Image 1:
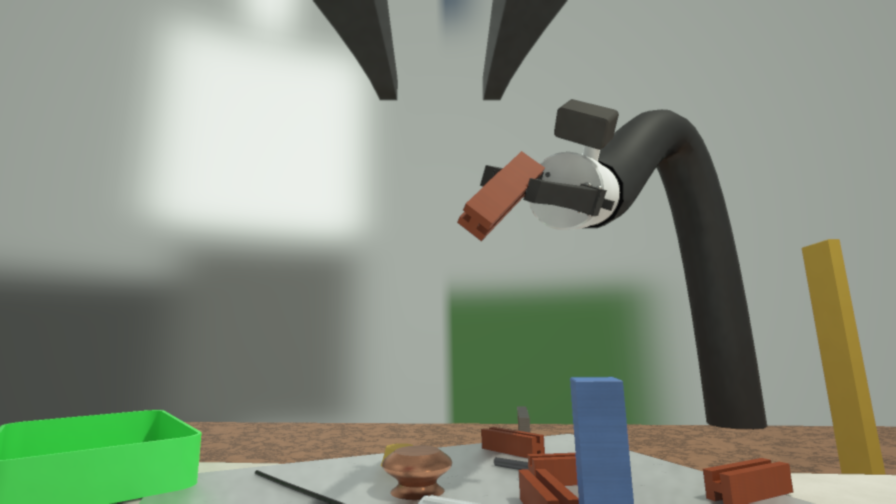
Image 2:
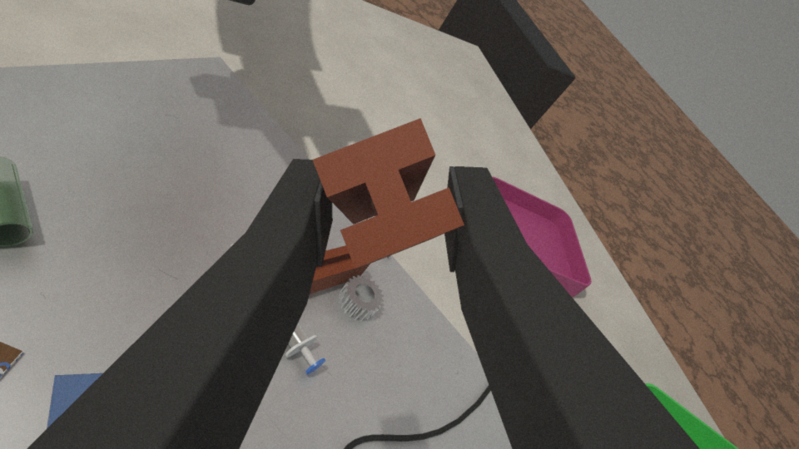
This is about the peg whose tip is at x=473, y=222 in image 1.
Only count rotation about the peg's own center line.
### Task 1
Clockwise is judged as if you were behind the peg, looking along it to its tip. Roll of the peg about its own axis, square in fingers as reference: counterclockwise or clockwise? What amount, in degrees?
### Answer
Counterclockwise, 24°
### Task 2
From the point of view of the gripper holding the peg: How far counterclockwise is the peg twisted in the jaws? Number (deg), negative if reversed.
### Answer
+24
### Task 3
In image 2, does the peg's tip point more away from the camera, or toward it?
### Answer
Away
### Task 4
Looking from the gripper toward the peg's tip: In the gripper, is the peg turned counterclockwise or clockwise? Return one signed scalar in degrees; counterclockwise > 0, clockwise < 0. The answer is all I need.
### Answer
+24
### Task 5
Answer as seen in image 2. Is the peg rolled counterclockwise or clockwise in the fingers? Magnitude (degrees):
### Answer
Counterclockwise, 24°
